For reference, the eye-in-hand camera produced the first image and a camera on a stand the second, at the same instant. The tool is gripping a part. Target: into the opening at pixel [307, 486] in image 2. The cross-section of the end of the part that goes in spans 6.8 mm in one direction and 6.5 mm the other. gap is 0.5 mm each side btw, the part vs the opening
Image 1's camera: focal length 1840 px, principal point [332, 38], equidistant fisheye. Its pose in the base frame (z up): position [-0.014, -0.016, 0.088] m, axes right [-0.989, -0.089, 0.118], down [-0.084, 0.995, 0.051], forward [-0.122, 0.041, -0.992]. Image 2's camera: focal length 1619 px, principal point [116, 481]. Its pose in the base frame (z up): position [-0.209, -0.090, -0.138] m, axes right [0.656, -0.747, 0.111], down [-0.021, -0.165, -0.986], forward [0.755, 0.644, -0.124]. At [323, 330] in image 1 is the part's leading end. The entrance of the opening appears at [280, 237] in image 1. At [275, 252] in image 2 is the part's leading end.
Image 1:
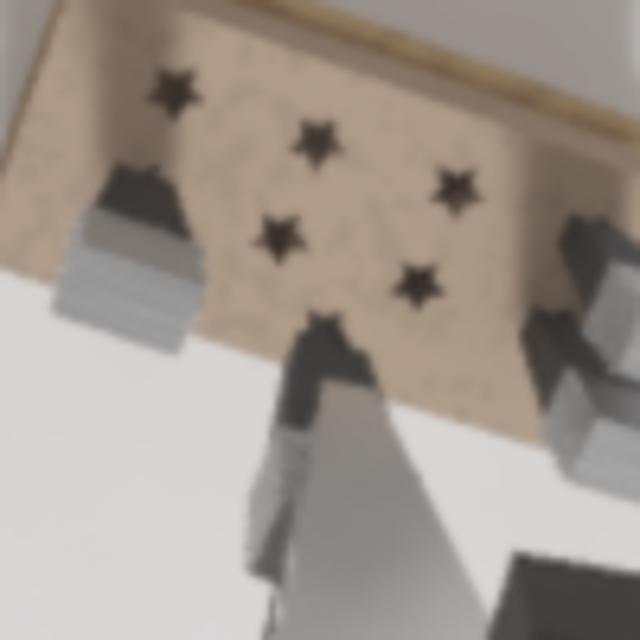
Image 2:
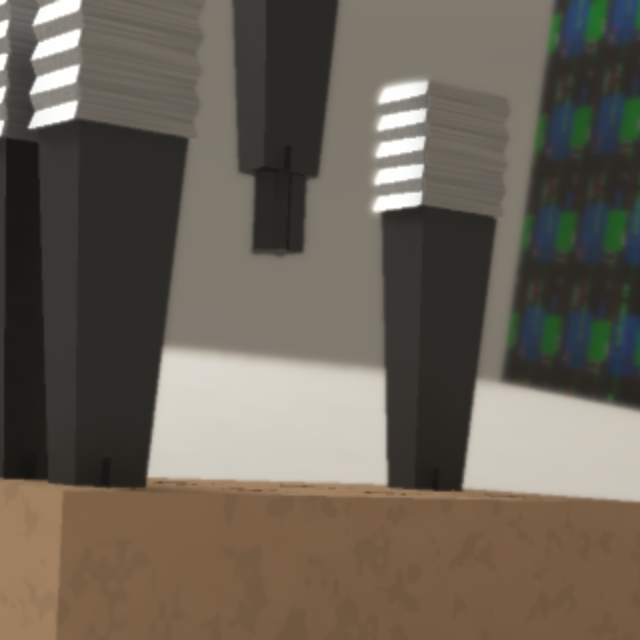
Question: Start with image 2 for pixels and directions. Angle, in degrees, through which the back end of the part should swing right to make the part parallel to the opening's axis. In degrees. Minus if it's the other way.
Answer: +1

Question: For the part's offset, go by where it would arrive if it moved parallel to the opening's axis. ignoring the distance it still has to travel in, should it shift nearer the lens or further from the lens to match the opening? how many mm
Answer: further from the lens, 1.4 mm

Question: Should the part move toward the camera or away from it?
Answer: away

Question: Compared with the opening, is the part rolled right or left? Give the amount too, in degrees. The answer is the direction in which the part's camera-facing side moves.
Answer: 0°

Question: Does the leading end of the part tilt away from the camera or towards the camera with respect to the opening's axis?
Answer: Towards
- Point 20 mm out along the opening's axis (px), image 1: [288, 279]
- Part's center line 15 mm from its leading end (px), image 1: [326, 375]
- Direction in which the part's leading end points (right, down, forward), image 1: [-0.03, -0.20, 0.98]
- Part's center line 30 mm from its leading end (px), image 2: [285, 13]
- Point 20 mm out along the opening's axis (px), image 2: [315, 326]
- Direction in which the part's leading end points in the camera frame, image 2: [-0.04, 1.00, -0.03]
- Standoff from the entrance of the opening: 28.8 mm
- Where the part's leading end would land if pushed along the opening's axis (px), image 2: [263, 484]
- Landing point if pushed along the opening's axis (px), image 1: [308, 265]
